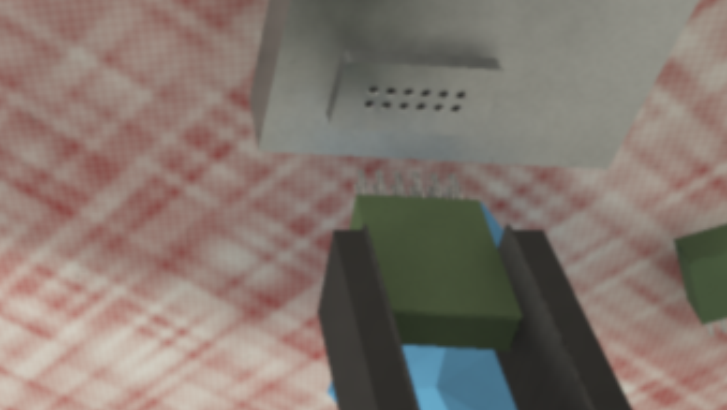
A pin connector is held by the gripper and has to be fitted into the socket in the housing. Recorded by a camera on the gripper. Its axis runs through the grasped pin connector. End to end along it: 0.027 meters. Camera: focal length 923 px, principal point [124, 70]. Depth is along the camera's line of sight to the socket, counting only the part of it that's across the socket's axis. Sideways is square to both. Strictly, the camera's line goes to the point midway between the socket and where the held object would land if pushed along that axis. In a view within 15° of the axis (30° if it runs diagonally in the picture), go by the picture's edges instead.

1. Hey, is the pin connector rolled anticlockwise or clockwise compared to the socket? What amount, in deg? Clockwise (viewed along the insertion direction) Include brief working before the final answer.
Across its tip, its midline runs from [358, 178] to [449, 182]
Matched to the socket, that would run from [359, 176] to [449, 185]
So it's rolled about 4° anticlockwise
Answer: anticlockwise, 4 degrees
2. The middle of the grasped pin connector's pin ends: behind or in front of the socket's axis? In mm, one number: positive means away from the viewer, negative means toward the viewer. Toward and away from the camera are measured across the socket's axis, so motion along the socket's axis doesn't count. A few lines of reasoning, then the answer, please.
Tip at [404, 180], socket at [415, 100]
Gap along the axis ≈ 8.2 mm
Pushed straight in, it lands at [390, 141]
Its miss has a component of 32.0 px away from the viewer
Scale that way ≈ 5.02 px/mm
Offset = 32.0 / 5.02 = 6.4 mm
Answer: +6.4
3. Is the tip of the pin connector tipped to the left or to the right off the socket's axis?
right
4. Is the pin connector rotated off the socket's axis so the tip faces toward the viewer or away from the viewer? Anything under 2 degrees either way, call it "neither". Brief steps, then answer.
Tip at [404, 180]
20 mm back along its center line: [433, 287]
If it were straight, that would be at [442, 294]
The difference has a component of 8.3 px toward the viewer
At about 5.08 px/mm, that's 8.3 / 5.08 = 1.6 mm
Its tail end leans asin(1.6 / 20) = 5° that way, so its tip points away from the viewer
Answer: away
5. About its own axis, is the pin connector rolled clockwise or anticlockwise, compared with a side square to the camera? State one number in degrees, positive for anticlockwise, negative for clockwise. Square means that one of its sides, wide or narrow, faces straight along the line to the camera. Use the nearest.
-21
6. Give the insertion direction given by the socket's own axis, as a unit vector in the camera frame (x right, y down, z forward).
[0.00, -0.61, 0.79]
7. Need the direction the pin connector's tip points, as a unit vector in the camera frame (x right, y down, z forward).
[0.07, -0.56, 0.82]
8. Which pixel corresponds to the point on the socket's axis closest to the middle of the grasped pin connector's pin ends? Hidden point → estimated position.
[430, 138]
